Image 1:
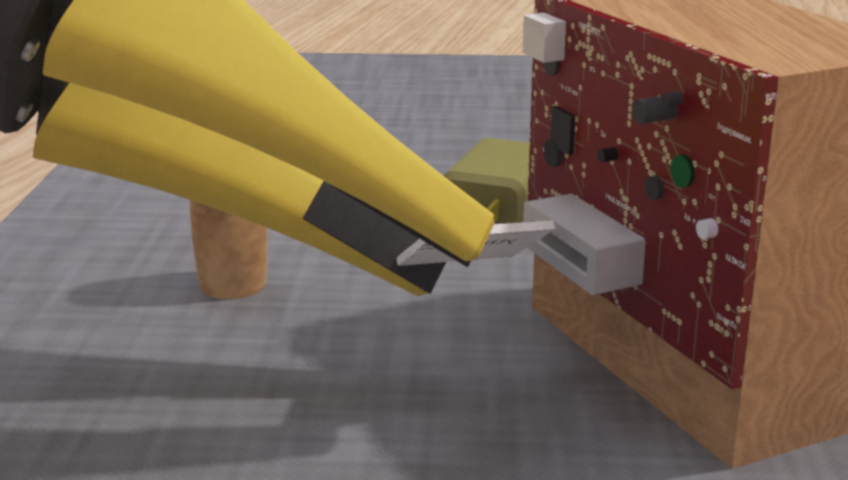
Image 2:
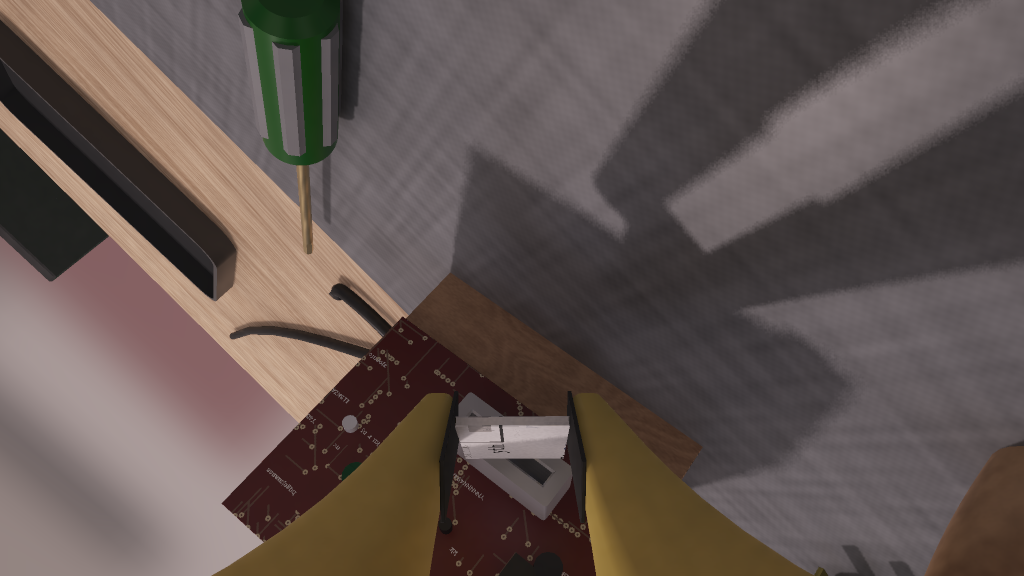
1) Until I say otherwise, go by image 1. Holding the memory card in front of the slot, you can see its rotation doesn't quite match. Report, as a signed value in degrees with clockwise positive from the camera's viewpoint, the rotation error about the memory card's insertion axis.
-38 degrees
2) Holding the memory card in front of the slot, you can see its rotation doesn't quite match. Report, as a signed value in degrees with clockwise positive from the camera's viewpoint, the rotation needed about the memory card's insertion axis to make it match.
+38 degrees
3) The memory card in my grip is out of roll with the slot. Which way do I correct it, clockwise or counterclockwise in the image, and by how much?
Clockwise, by 38°.
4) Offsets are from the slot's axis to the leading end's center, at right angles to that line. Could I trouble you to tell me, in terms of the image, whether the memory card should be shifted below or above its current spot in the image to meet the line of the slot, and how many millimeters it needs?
Below, 3.0 mm
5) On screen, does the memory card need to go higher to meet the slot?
No
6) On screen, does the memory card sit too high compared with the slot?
Yes
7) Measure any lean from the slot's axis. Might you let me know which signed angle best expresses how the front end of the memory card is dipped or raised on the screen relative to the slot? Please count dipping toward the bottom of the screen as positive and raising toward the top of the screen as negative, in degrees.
+6°
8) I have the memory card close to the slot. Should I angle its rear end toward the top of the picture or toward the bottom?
Bottom
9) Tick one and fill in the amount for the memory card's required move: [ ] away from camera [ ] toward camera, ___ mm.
Toward camera, 2.7 mm
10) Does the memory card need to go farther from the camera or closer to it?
Closer to the camera, by 2.7 mm.
